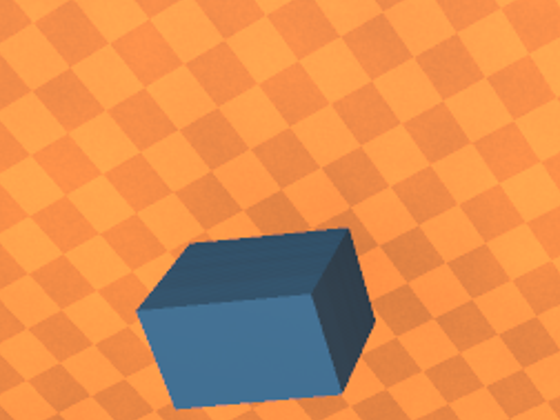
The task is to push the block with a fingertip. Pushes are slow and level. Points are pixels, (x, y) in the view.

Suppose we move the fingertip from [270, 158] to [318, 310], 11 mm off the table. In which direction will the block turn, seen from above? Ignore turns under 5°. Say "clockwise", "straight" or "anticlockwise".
clockwise
